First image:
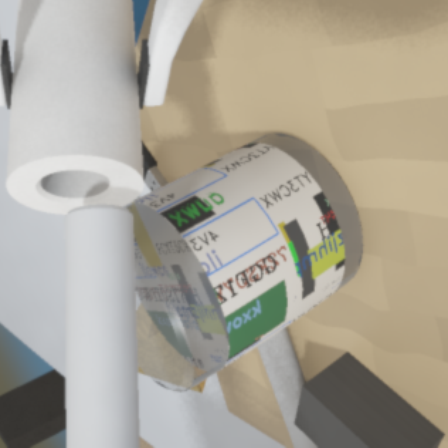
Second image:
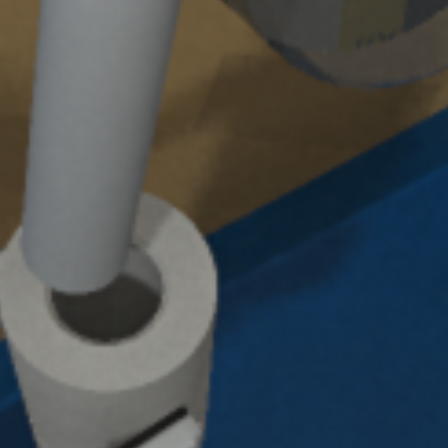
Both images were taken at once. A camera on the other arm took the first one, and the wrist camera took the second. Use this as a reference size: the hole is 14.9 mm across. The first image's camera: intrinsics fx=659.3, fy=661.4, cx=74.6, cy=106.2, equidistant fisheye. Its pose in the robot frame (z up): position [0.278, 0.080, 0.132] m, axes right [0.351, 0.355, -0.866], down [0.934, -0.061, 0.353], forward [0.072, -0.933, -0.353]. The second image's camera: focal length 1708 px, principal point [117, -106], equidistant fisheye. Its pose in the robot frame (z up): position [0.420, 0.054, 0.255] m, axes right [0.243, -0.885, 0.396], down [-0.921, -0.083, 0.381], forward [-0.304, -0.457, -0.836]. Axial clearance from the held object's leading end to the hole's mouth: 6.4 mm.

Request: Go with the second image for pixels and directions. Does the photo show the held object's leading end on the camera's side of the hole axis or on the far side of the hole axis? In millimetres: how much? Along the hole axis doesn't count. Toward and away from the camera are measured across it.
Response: far side, 3.6 mm
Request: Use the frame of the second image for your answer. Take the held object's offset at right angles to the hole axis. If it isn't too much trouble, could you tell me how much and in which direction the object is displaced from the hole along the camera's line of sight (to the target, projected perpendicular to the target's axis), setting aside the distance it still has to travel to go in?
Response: 3.6 mm away from the camera
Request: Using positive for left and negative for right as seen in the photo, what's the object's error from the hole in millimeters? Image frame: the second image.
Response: +3.6 mm
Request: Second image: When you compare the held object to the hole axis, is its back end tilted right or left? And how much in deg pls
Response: right, 7°
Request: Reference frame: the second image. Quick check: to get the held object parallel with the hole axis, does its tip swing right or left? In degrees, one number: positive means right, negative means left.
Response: 7
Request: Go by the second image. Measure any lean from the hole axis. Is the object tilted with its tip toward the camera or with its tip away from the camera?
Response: It's tilted 4° with its tip toward the camera.
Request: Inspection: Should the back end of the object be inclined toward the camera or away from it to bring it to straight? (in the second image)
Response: The back end should be inclined 4° toward the camera.
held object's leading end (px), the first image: [98, 212]
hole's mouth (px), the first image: [75, 187]
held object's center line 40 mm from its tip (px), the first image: [102, 409]
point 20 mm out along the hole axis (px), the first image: [75, 277]
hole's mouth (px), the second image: [106, 286]
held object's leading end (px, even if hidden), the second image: [74, 248]
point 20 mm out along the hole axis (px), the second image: [101, 232]
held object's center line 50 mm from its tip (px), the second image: [104, 41]
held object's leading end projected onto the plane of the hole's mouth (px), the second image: [76, 264]
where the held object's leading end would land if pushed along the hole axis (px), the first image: [98, 184]
